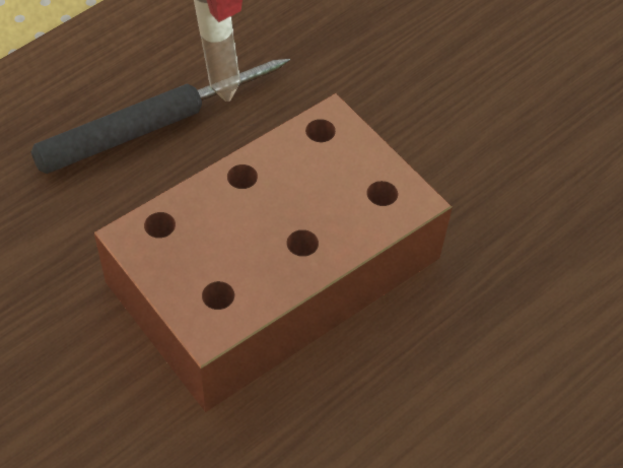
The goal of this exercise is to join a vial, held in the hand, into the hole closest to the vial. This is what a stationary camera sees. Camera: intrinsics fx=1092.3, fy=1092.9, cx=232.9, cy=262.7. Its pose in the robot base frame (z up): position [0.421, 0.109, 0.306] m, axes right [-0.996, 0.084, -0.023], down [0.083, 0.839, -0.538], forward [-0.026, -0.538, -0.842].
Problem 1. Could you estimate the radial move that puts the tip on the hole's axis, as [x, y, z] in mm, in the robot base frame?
[-3.3, 6.6, 0.0]
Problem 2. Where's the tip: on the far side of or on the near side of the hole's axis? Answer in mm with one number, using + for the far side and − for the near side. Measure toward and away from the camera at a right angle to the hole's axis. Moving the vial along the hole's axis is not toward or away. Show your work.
Tip at (227, 98), hole at (242, 176)
Gap along the axis ≈ 29.9 mm
Pushed straight in, it lands at (230, 161)
Its miss has a component of 16.0 px to the far side
Scale that way ≈ 2.51 px/mm
Offset = 16.0 / 2.51 = 6.4 mm
=> 6.4
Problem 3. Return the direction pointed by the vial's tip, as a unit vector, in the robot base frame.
[-0.08, -0.04, -1.00]
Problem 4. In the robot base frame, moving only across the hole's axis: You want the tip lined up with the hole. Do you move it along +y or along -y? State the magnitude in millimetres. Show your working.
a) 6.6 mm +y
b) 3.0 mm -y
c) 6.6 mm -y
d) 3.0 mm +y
Move right ≈ 3.7 mm, along [-1.00, 0.06, 0.00]
Move to the far side ≈ -6.4 mm, along [-0.06, -1.00, 0.00]
y: 3.7 × 0.06 + -6.4 × -1.0 = 6.6 mm
=> a
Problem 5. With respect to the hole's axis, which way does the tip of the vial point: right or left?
Right
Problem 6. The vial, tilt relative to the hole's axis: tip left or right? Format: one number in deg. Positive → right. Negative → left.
5
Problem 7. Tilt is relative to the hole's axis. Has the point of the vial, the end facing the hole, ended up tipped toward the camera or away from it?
Away from it
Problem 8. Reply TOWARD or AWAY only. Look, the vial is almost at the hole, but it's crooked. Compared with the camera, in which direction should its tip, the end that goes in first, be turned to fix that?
TOWARD
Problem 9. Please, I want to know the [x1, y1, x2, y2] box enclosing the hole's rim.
[227, 164, 257, 189]
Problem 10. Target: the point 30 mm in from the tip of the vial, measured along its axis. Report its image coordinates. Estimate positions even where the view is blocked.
(216, 29)
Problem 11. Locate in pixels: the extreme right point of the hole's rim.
(257, 176)
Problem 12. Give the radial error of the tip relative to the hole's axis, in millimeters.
7.4 mm
